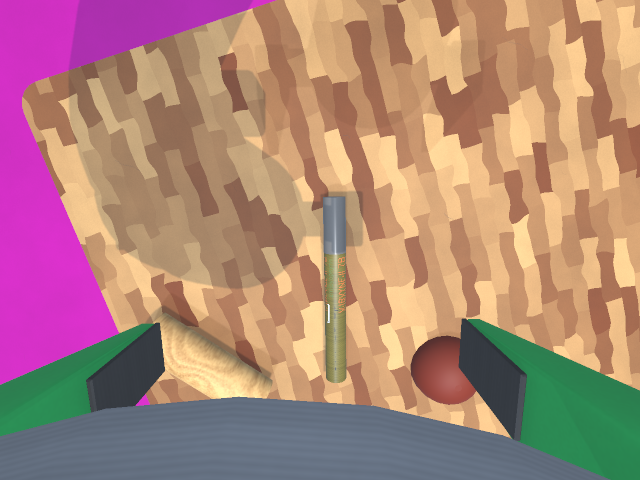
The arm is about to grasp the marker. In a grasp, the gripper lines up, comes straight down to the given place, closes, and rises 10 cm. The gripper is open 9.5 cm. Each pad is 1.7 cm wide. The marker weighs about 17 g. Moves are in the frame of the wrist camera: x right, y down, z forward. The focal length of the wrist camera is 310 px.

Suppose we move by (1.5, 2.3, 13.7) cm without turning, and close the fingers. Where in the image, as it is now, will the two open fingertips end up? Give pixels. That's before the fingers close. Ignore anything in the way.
(273, 315) and (398, 313)

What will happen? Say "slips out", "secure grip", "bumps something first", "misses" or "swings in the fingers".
secure grip
